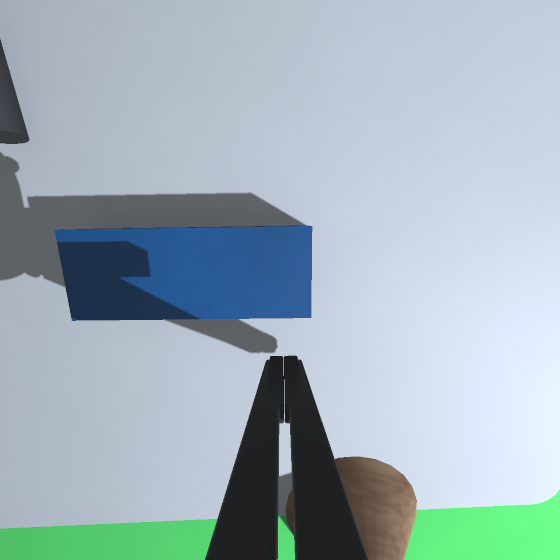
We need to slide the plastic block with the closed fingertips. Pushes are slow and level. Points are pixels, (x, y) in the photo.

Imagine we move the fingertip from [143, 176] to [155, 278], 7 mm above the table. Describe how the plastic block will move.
It slides, and turns counterclockwise by about 25° (seen from above).
